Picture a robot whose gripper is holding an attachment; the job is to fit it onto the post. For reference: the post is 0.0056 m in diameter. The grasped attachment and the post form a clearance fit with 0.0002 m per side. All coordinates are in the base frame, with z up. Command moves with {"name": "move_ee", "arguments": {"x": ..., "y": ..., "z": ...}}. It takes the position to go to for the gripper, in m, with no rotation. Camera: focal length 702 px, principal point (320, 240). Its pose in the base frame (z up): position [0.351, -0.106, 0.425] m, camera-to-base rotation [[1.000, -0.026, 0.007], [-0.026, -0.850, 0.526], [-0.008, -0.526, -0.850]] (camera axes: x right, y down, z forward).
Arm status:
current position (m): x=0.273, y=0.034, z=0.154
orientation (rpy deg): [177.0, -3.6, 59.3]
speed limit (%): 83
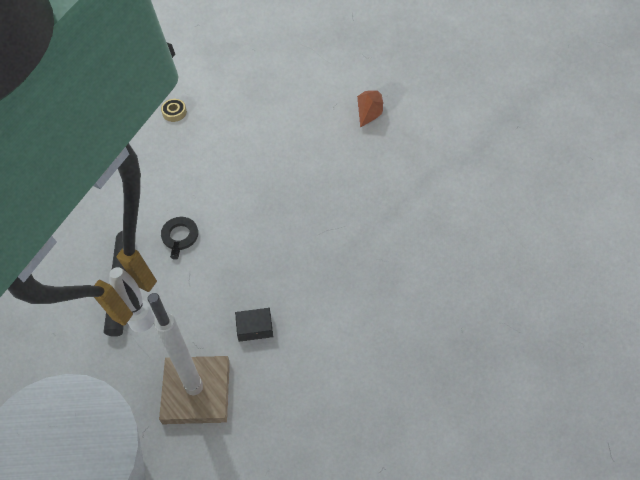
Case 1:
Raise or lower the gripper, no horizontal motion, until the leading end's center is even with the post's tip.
{"name": "move_ee", "arguments": {"x": 0.273, "y": 0.034, "z": 0.148}}
